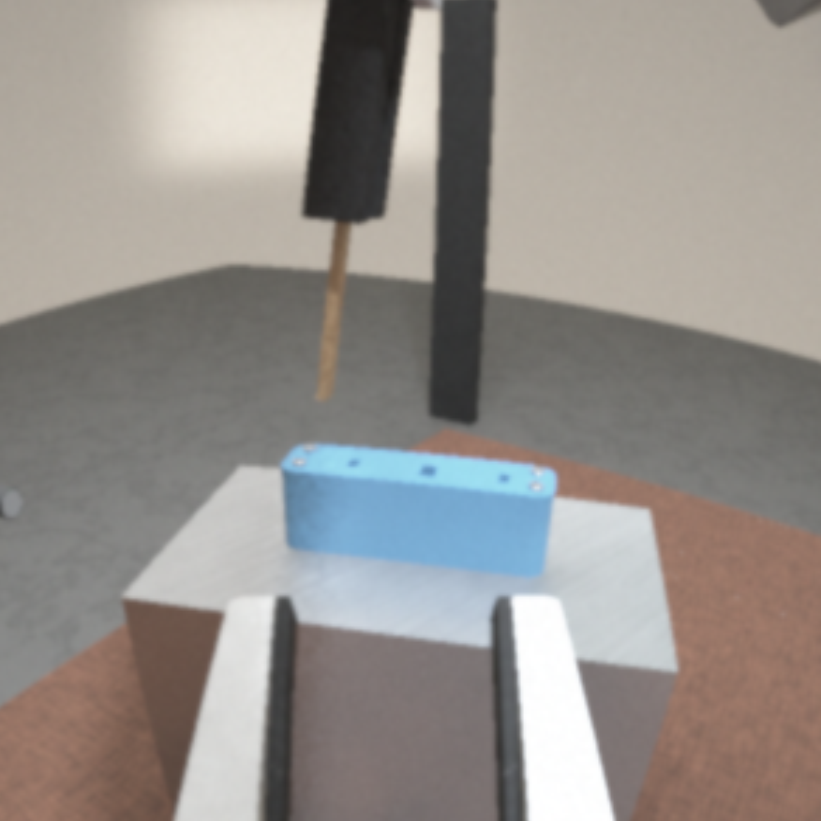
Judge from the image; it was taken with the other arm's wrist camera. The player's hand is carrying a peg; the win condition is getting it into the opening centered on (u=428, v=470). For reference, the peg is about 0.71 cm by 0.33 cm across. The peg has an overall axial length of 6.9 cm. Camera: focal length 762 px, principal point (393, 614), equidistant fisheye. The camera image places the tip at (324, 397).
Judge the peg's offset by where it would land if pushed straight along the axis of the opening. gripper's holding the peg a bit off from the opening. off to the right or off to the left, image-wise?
to the left
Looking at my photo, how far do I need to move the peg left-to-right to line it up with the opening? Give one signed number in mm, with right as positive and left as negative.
+31.8 mm
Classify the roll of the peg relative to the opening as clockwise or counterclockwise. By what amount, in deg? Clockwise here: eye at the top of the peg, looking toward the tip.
Hard to tell from this view: probably between 13° clockwise and 45° counterclockwise. A closer look or another angle would help.
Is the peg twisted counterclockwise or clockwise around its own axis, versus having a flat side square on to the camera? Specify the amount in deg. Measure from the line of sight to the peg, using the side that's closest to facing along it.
Unclear from this view: probably between 30° clockwise and 28° counterclockwise. A closer look or another angle would help.
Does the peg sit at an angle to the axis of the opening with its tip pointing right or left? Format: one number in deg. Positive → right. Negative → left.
-6
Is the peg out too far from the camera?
Yes
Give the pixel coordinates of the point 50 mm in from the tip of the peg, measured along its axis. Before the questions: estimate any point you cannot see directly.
(340, 243)
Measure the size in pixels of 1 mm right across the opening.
3.4
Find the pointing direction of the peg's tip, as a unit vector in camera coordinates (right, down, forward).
[-0.13, 0.81, 0.57]
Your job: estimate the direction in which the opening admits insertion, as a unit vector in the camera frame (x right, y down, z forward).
[-0.02, 0.83, 0.56]
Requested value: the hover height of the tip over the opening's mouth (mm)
13.8 mm
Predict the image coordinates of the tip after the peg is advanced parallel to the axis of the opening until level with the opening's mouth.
(325, 437)
